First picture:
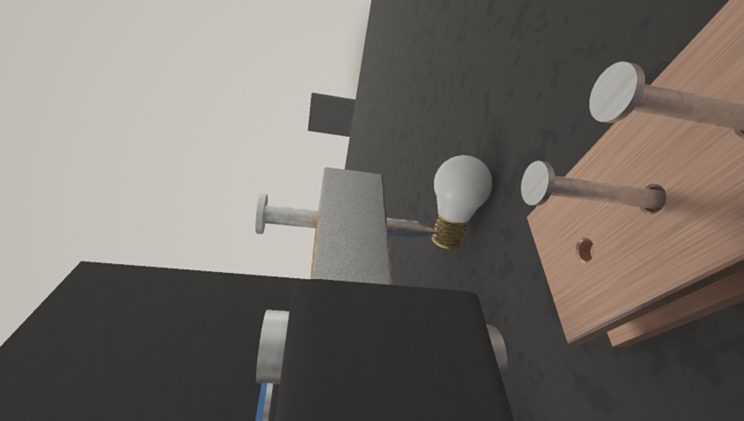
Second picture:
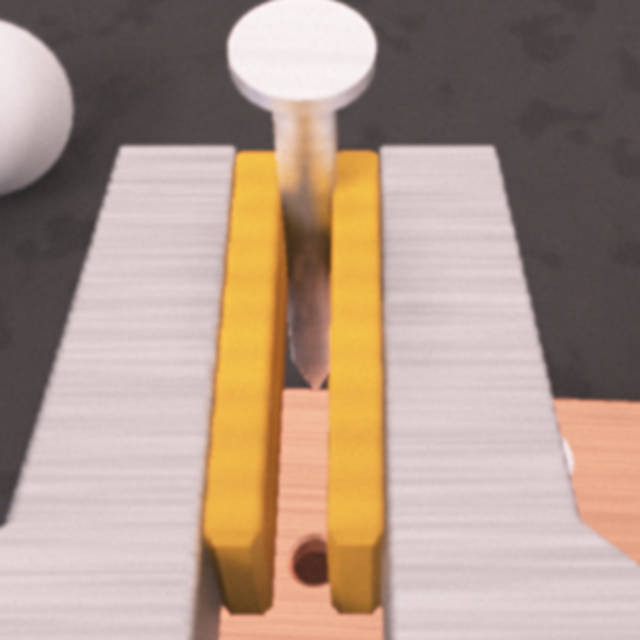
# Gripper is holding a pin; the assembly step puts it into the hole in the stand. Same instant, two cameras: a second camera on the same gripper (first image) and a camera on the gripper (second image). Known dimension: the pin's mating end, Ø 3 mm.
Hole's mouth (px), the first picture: [584, 250]
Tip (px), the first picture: [439, 232]
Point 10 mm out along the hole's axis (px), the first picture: [537, 245]
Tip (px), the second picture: [315, 387]
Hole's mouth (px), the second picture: [315, 560]
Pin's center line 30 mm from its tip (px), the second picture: [302, 59]
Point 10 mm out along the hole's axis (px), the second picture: [311, 511]
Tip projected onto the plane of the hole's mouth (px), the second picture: [325, 561]
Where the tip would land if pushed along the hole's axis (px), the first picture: [587, 247]

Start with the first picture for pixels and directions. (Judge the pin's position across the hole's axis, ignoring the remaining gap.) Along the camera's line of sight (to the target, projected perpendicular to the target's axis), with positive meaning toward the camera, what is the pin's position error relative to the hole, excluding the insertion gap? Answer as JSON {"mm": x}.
{"mm": 0.8}

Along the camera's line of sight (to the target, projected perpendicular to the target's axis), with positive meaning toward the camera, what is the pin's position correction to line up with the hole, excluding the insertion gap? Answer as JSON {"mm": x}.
{"mm": -0.8}

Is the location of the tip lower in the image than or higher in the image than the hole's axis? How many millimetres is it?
Higher, 0.5 mm

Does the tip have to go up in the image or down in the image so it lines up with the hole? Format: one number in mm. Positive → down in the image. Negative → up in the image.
0.5

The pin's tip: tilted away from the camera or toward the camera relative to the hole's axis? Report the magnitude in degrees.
Away, 1 degree
